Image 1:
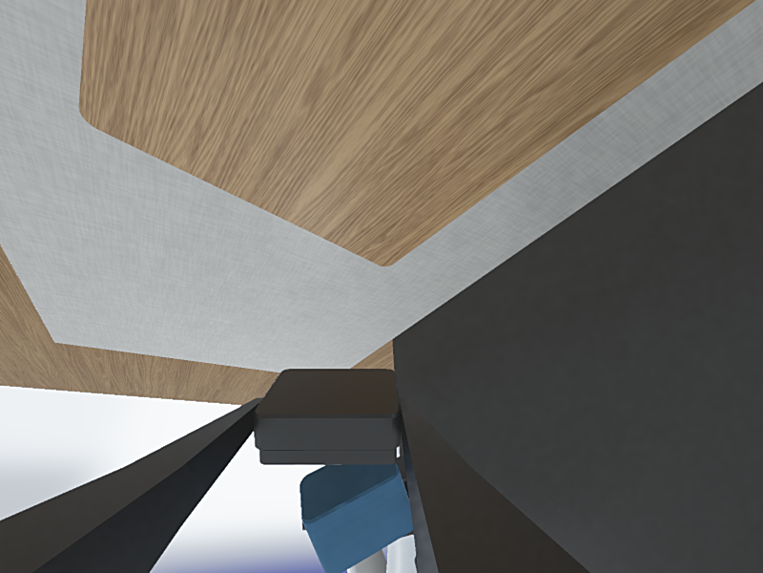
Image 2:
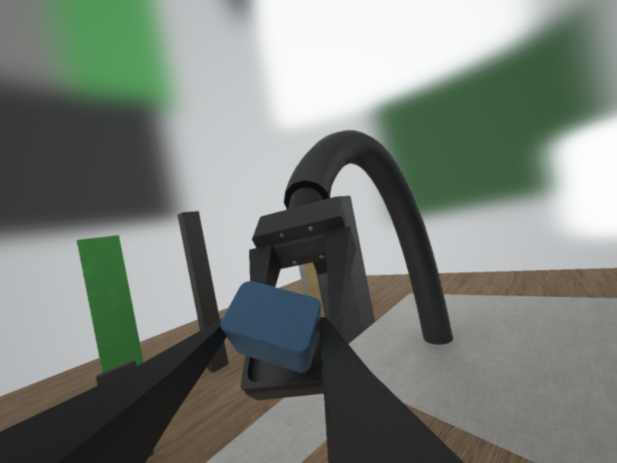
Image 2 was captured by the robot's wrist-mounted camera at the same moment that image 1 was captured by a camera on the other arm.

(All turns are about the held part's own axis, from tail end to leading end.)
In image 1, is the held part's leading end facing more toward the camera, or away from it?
toward
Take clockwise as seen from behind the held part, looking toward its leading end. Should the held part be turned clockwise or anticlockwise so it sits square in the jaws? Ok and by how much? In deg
anticlockwise, 16 degrees
